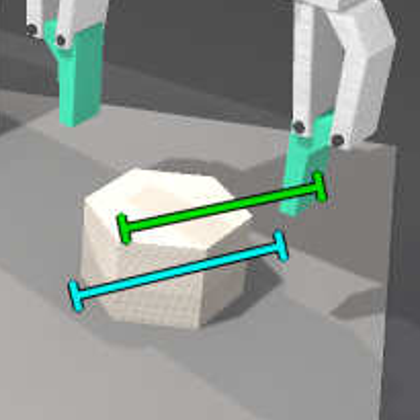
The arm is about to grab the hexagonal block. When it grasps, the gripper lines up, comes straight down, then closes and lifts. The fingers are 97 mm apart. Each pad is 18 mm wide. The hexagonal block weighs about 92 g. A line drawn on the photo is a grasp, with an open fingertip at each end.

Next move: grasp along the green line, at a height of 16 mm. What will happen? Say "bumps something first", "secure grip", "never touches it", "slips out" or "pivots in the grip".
bumps something first
